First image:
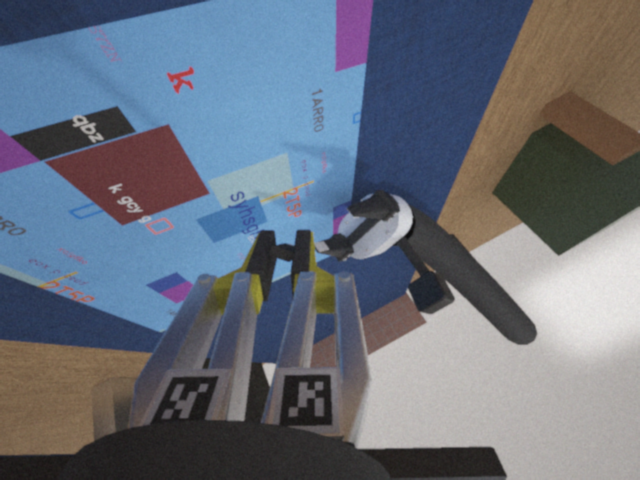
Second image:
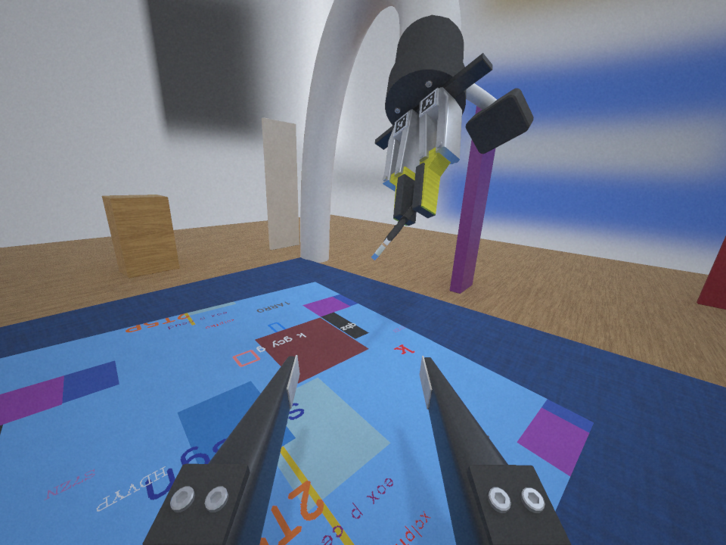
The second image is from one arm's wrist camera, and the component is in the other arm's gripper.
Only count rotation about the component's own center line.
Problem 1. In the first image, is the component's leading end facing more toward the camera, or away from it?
Away
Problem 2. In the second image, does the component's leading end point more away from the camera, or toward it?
Toward
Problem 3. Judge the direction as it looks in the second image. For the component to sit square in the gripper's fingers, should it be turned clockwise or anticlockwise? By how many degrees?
Clockwise, 20°
